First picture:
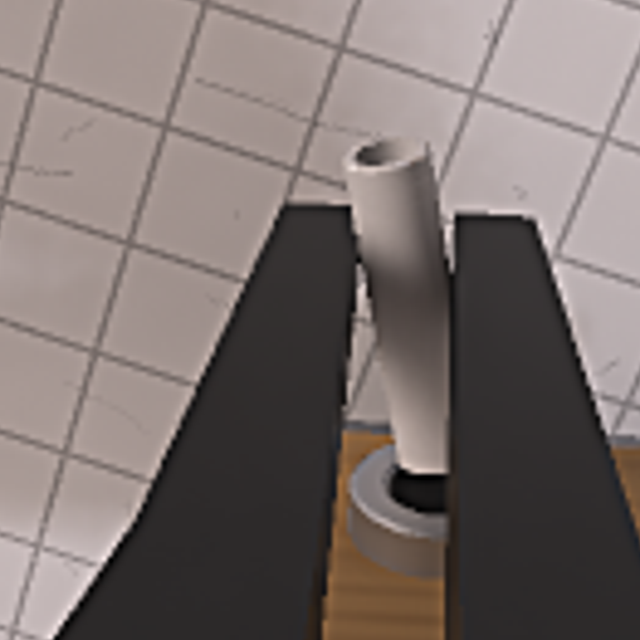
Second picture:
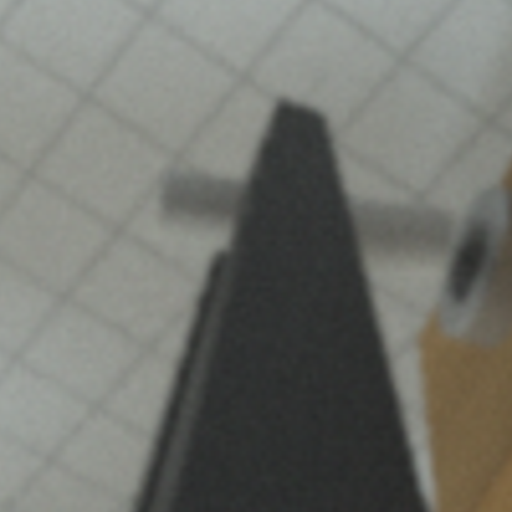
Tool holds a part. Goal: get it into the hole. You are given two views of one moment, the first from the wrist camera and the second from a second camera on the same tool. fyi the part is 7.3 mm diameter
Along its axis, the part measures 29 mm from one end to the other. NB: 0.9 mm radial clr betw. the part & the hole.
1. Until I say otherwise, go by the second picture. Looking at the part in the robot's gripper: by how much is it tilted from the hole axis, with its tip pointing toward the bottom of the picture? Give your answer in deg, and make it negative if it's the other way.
-10
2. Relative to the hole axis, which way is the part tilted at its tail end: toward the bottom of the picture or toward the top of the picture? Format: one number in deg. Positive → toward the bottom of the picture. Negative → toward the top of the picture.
10
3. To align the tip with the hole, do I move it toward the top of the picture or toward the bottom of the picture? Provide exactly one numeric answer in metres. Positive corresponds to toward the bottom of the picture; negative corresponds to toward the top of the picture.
0.0005
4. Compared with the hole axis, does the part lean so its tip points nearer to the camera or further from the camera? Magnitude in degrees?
8° nearer
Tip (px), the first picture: (438, 452)
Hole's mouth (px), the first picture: (439, 483)
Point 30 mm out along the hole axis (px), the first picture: (463, 174)
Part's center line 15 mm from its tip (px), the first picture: (412, 303)
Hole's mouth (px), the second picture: (468, 259)
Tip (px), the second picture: (444, 246)
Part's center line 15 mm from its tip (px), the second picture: (298, 225)
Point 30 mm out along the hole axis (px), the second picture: (184, 165)
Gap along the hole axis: 0.0023 m
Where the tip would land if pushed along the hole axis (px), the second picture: (465, 253)
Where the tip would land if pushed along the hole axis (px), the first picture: (437, 474)
